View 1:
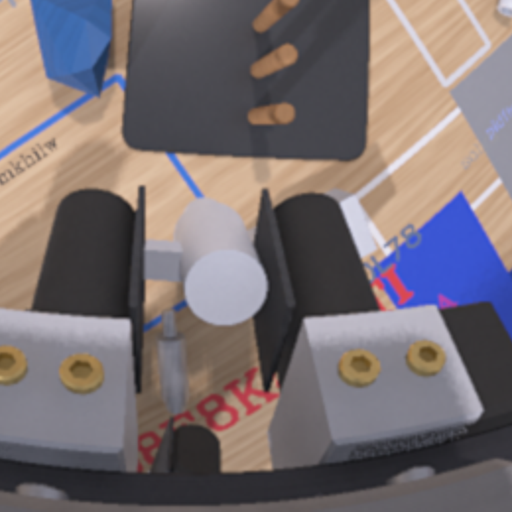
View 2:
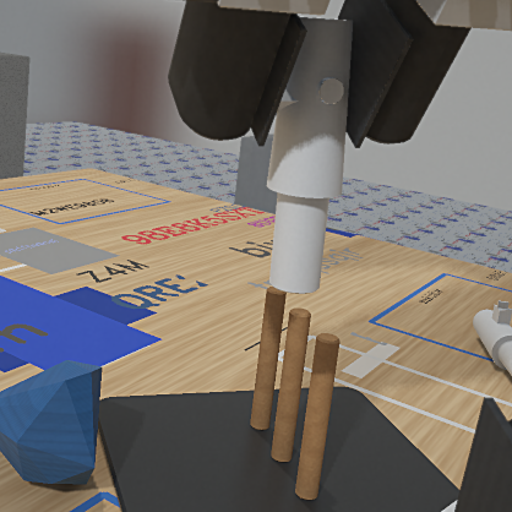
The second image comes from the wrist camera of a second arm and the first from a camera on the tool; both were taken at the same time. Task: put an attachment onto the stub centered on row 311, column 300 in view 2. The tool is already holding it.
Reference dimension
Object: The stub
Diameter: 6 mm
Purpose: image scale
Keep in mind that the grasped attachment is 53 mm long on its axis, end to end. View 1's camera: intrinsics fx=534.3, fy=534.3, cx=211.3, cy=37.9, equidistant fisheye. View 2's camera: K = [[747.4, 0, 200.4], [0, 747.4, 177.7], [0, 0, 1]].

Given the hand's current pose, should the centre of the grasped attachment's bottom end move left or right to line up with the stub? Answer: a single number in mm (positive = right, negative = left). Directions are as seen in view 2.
2.2

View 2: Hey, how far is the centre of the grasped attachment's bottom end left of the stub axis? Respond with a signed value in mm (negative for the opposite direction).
2.2

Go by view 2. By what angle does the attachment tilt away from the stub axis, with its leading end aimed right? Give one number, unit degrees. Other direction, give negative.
1

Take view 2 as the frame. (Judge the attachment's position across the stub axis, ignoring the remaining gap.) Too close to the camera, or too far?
Too close.

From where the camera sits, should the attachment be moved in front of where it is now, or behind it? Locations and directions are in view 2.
behind

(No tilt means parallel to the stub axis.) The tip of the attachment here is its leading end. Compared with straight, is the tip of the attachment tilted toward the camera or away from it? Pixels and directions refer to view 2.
The tip is tilted 2° away from the camera.

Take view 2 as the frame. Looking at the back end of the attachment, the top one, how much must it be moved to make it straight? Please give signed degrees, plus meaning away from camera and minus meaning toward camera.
+2°

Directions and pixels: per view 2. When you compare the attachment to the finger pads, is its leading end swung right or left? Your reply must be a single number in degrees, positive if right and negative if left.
1
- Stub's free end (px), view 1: (288, 54)
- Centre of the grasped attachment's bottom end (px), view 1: (204, 217)
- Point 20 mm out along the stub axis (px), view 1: (307, 44)
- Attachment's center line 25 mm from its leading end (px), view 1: (211, 242)
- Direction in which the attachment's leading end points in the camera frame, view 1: [-0.07, 0.14, 0.99]
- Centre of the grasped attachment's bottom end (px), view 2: (294, 285)
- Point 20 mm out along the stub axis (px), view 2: (309, 241)
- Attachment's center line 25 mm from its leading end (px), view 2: (306, 165)
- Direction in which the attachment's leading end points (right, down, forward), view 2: [-0.07, 0.97, 0.22]
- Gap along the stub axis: 23.7 mm
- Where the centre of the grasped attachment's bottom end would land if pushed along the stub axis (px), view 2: (280, 392)
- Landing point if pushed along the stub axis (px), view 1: (195, 203)

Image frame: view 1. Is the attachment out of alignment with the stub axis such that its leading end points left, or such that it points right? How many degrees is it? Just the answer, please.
2 degrees right

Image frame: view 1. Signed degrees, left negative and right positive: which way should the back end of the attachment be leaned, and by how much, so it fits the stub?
+2°
